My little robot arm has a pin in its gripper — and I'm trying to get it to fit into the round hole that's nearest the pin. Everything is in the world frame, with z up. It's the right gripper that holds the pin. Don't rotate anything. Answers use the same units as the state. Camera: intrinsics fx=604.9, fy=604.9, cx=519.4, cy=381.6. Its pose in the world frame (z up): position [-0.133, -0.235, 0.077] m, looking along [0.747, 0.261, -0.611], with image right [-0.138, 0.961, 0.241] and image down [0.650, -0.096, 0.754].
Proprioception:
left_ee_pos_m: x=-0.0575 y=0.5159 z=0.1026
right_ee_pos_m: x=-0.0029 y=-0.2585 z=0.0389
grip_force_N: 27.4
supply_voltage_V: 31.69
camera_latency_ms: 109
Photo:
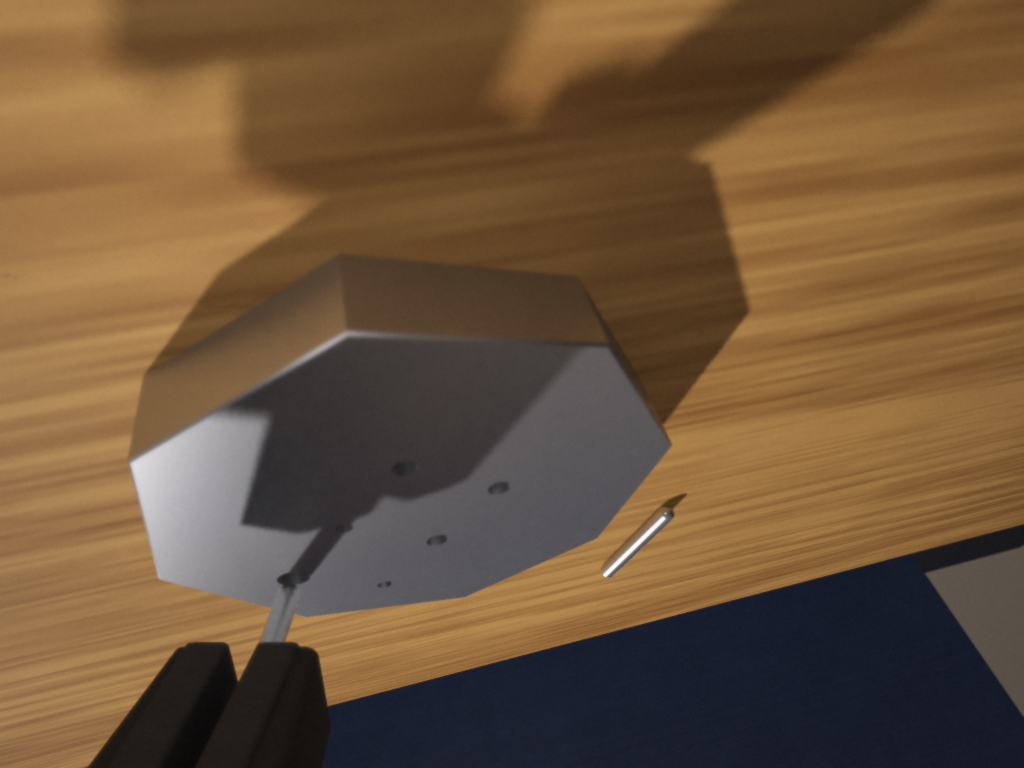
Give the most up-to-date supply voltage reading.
31.69 V

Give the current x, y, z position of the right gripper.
x=-0.0029 y=-0.2585 z=0.0389
